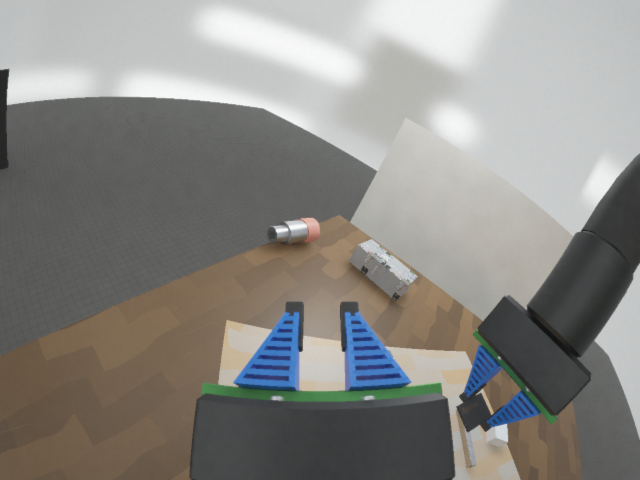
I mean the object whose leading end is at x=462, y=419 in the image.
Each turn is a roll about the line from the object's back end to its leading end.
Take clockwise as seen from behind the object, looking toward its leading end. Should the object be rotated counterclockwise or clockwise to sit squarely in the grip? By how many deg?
Clockwise, 16.4°

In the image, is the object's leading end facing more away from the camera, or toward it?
Toward

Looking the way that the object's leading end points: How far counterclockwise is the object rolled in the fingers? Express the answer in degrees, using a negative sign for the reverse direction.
16.4

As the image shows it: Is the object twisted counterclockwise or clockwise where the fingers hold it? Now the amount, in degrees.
Clockwise, 16.4°

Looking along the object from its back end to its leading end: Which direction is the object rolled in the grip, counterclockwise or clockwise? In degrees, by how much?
Counterclockwise, 16.4°
